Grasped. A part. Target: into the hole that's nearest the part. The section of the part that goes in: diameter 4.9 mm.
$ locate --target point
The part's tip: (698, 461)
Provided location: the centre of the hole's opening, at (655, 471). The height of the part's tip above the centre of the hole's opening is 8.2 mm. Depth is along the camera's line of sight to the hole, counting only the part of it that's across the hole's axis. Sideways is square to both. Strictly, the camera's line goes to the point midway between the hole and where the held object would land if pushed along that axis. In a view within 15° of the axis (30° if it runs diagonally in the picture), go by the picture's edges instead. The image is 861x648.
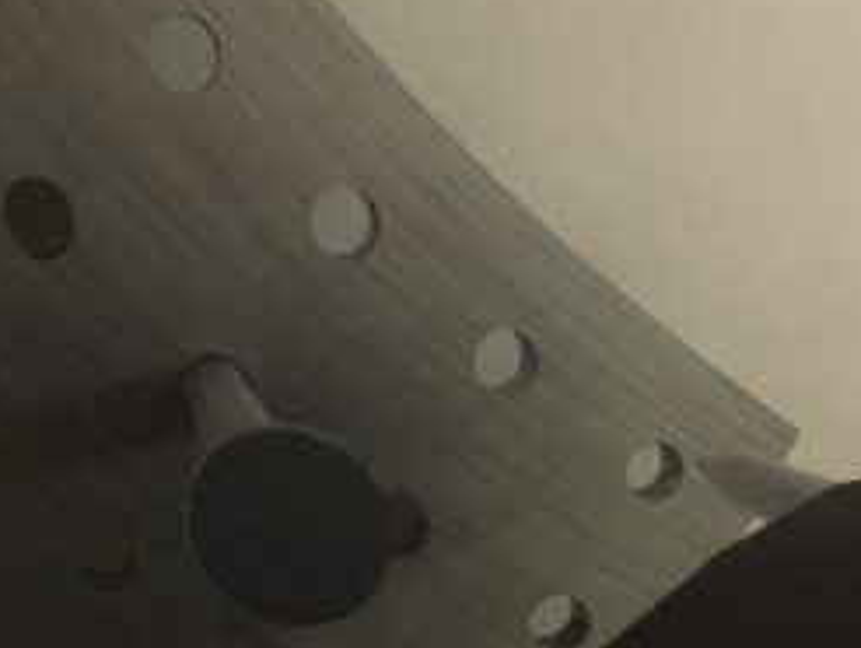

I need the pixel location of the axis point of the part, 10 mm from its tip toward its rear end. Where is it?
(771, 491)
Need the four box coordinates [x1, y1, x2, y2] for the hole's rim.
[627, 440, 683, 500]
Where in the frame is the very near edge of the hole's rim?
(630, 458)
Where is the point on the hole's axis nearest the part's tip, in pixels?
(707, 495)
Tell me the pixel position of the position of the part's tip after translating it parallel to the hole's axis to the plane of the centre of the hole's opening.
(647, 438)
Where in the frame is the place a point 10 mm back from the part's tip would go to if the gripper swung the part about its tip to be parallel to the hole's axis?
(772, 491)
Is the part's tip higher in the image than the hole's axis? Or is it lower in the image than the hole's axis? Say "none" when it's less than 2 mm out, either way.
Higher
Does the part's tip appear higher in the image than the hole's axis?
Yes
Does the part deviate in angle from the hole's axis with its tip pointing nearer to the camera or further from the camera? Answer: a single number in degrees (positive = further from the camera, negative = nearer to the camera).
1
